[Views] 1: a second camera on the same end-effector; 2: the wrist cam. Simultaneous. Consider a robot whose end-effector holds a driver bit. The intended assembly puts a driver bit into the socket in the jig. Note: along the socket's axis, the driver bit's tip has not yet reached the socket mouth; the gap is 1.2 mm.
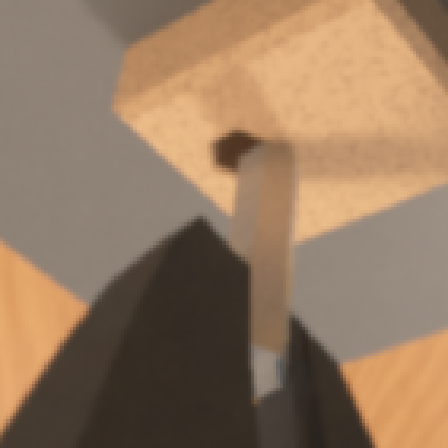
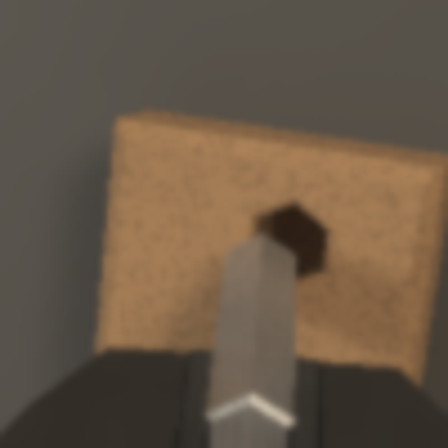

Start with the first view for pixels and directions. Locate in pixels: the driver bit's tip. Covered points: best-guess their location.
(270, 166)

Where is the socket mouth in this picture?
(241, 156)

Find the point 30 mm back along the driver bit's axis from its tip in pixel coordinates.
(255, 299)

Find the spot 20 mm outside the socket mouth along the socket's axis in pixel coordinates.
(230, 267)

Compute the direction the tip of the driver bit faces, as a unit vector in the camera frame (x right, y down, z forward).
[0.07, -0.51, 0.86]

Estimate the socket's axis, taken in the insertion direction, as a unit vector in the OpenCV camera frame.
[0.07, -0.72, 0.69]

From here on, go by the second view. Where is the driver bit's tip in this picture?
(259, 269)

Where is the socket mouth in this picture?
(289, 245)

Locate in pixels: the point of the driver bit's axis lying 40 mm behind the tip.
(249, 425)

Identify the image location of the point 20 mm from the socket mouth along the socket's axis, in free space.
(249, 277)

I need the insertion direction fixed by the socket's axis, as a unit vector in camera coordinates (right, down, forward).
[0.22, -0.29, 0.93]

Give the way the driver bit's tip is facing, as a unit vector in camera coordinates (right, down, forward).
[0.02, -0.46, 0.89]

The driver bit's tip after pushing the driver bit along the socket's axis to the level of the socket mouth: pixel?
(261, 267)

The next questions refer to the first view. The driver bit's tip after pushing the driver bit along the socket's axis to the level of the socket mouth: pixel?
(270, 160)

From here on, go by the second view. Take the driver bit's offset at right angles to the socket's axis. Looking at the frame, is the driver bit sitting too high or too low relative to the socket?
Too low

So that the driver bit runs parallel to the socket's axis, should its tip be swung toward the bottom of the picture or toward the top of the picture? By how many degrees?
down, 10.5°

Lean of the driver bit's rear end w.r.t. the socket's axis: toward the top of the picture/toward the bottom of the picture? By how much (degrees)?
down, 10.5°

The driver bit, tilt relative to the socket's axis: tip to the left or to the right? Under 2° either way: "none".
left

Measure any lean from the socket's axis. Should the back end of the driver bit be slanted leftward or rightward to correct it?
It should be slanted leftward.

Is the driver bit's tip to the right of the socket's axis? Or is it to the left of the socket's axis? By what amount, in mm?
left, 3 mm

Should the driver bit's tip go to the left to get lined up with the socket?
no

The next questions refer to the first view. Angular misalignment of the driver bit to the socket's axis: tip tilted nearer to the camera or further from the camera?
further

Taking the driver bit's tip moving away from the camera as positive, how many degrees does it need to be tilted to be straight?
-15.5°
